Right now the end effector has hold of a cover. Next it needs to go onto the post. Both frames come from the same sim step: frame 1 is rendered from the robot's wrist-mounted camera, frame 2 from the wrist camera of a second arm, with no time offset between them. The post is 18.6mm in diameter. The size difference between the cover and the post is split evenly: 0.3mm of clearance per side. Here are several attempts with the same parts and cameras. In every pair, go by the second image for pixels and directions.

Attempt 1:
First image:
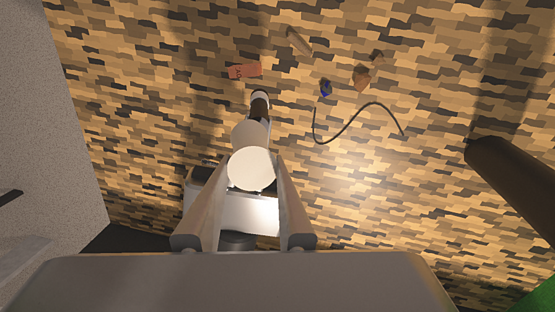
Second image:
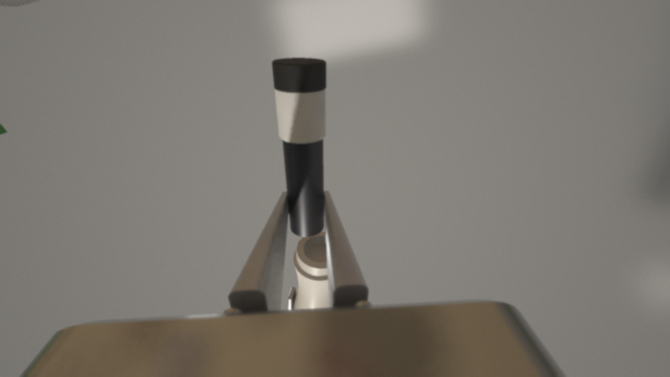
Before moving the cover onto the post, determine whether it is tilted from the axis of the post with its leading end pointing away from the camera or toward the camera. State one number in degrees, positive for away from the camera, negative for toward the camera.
-8

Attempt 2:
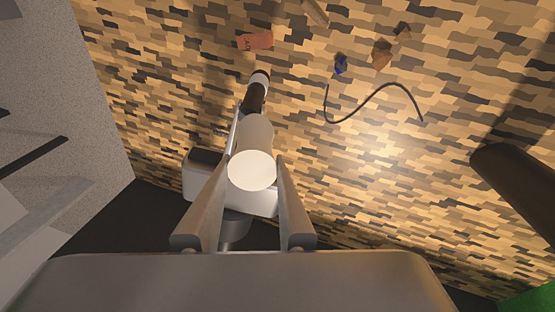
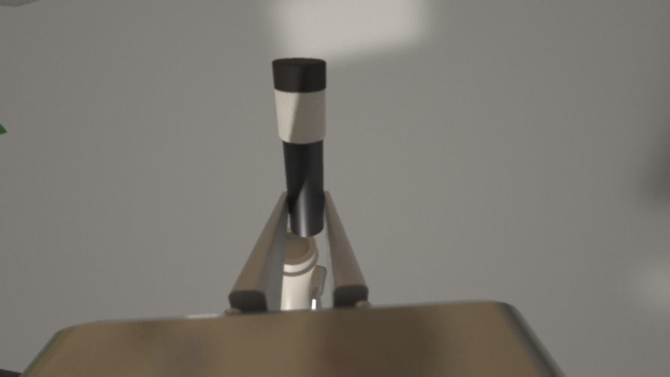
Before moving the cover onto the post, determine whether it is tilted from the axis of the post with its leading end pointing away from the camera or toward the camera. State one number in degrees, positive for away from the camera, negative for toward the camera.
-11

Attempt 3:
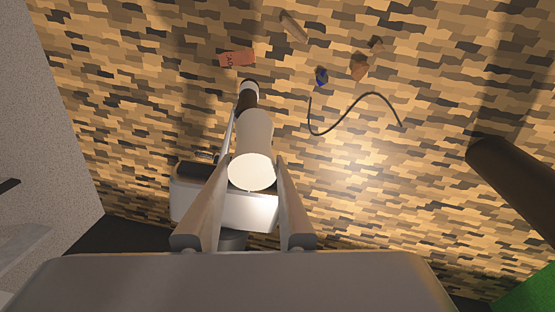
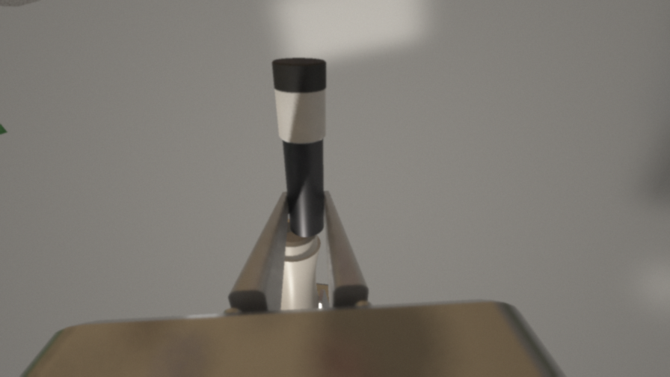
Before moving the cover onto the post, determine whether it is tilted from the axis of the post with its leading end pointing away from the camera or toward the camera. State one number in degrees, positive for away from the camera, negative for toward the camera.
3

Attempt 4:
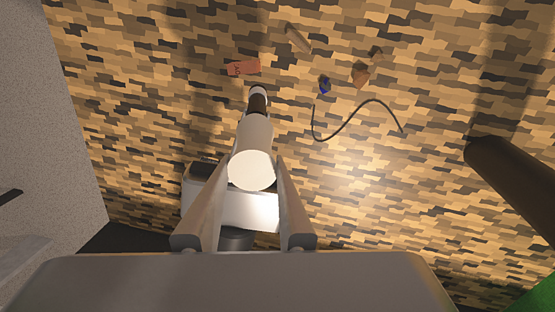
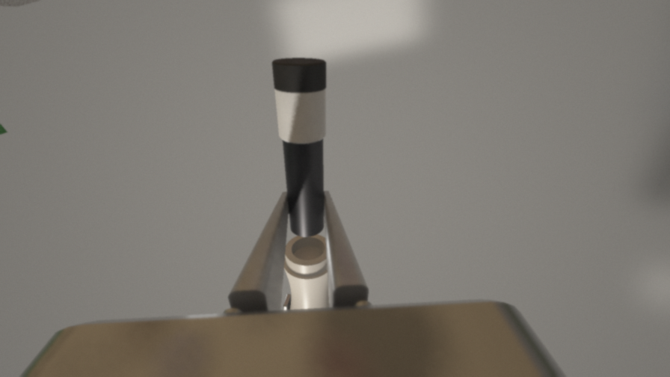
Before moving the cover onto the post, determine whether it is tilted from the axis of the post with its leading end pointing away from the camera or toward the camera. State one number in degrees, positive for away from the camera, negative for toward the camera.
0
